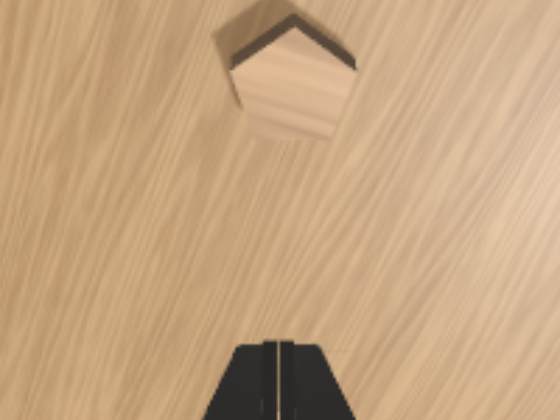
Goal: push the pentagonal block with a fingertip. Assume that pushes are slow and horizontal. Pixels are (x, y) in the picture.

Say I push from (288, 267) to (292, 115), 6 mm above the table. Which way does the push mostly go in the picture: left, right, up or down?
up

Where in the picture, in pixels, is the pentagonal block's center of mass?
(293, 83)

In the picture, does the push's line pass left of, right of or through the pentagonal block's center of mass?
Through it

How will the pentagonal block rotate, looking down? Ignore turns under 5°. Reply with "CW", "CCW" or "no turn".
no turn
